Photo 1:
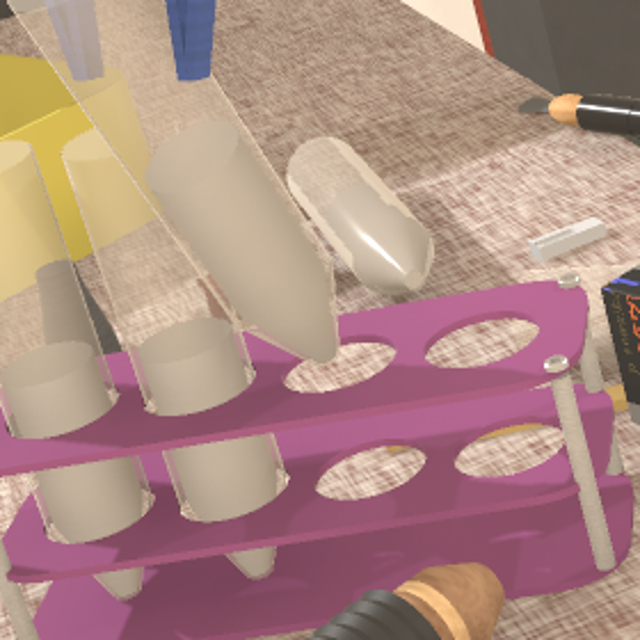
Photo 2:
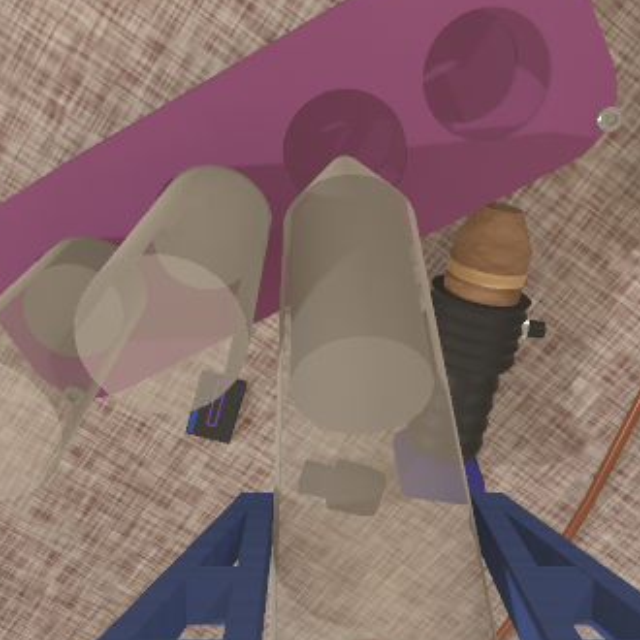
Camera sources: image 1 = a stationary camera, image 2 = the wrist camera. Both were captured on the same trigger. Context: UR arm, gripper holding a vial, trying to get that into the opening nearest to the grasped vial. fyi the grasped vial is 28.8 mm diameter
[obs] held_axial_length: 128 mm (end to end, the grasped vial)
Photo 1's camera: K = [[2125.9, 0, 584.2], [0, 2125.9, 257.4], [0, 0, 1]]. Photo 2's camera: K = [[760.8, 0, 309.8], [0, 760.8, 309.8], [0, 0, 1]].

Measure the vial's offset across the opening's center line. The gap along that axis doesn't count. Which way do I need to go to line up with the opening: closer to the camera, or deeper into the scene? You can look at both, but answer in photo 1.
Deeper into the scene.

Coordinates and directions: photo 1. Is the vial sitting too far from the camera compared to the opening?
No

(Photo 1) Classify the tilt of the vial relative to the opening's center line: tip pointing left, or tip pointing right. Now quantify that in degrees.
14 deg right

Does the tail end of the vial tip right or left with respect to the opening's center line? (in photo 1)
Left

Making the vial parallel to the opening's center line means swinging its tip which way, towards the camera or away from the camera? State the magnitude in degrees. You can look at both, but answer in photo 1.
15 deg towards

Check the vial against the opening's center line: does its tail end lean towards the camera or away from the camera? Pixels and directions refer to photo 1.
Towards

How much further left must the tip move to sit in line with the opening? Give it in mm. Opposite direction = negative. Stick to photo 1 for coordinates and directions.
-2.4
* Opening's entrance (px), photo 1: [338, 362]
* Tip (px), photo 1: [327, 357]
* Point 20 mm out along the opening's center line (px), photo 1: [318, 293]
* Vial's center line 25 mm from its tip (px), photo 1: [282, 290]
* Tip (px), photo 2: [344, 169]
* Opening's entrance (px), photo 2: [345, 153]
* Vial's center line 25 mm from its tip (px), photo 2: [349, 230]
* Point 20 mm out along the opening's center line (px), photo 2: [348, 169]
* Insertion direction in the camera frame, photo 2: [0.00, -0.37, 0.93]
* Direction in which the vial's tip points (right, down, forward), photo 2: [-0.01, -0.66, 0.75]
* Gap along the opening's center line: 3.5 mm
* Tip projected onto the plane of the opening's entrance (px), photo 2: [344, 166]
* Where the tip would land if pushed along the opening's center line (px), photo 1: [330, 368]
